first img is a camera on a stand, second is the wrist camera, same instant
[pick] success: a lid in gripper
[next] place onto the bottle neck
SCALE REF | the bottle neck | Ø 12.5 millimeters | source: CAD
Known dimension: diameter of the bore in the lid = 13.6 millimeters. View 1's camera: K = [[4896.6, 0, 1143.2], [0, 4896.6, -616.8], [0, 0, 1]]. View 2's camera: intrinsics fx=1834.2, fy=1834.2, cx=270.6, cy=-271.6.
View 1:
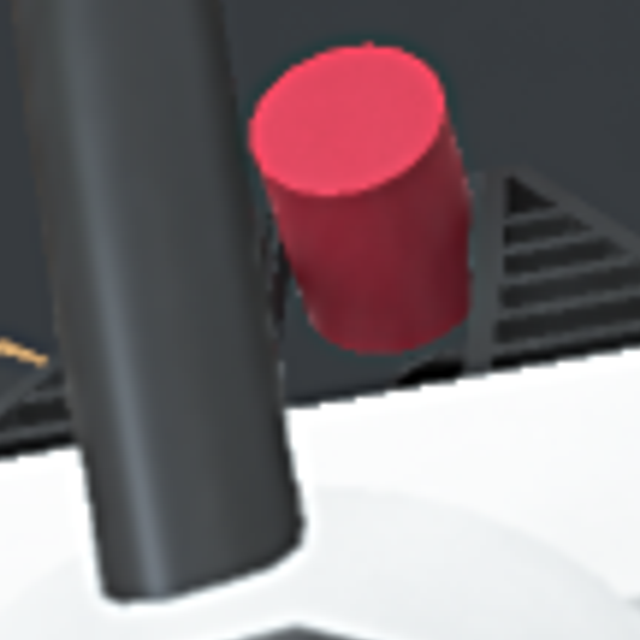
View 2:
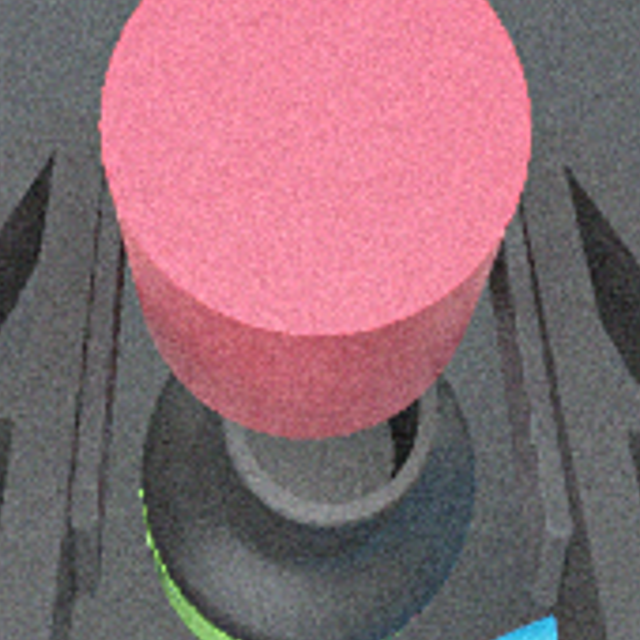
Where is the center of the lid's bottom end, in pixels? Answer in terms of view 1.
(396, 280)
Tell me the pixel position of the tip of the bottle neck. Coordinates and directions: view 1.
(441, 400)
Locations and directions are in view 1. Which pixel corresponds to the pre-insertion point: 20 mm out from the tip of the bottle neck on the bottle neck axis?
(408, 268)
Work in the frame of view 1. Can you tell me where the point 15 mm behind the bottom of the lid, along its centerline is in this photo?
(365, 178)
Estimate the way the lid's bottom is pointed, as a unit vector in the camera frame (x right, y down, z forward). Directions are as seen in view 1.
[0.10, 0.76, 0.65]
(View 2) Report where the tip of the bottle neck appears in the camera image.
(330, 407)
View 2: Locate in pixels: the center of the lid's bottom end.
(306, 259)
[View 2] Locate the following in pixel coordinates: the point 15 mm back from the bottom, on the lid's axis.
(311, 174)
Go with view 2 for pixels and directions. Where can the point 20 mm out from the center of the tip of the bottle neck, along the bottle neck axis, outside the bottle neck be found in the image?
(356, 333)
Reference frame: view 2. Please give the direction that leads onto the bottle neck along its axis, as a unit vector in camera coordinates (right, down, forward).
[-0.03, 0.50, 0.87]
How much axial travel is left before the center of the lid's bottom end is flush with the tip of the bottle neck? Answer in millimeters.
12.3 mm
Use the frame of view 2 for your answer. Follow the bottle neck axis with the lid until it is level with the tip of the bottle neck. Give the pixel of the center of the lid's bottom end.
(295, 311)
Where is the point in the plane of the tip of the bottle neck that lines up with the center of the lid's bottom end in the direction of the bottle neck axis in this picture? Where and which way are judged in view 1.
(417, 360)
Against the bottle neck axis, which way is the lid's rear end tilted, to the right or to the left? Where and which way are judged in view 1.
Left
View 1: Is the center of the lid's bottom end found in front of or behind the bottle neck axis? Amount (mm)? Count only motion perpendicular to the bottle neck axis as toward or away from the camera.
5.5 mm behind
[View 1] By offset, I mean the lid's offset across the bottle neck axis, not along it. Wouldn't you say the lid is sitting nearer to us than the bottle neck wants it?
No
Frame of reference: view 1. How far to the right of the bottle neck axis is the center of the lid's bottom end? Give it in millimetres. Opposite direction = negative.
-1.3
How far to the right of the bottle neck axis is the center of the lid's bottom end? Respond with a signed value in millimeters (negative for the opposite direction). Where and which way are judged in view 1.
-1.3
